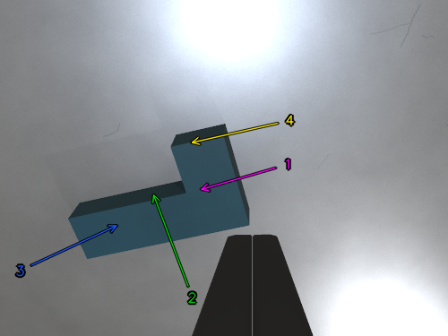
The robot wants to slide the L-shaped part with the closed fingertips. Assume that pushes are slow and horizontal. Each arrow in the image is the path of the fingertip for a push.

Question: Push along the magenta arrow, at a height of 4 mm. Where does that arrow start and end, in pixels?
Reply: From (275, 167) to (201, 189)

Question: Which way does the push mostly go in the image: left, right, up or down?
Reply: left

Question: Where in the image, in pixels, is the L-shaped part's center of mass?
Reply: (171, 201)

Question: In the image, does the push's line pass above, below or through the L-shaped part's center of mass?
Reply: Through it

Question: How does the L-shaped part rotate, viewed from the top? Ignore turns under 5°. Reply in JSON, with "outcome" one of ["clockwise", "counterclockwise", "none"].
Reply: {"outcome": "none"}
